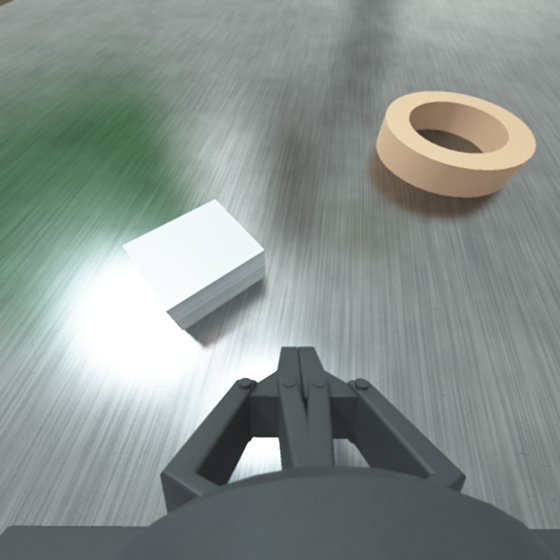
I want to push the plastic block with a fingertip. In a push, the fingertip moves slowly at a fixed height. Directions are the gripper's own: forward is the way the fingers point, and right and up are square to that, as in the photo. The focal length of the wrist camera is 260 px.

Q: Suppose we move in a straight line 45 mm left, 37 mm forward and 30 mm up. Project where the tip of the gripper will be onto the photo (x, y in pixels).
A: [213, 274]

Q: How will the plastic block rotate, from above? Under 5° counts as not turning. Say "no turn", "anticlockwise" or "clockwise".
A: no turn

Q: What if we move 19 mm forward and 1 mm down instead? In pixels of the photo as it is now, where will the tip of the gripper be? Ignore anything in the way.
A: [294, 342]
